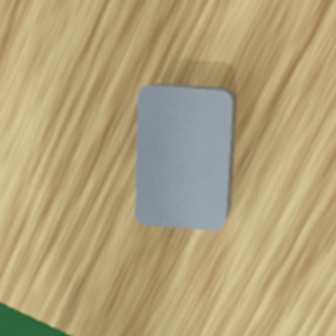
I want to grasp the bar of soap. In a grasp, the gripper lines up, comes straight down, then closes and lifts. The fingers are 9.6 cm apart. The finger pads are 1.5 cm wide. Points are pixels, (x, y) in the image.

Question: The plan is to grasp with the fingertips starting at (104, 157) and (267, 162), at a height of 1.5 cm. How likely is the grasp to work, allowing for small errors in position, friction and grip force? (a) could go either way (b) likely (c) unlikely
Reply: b
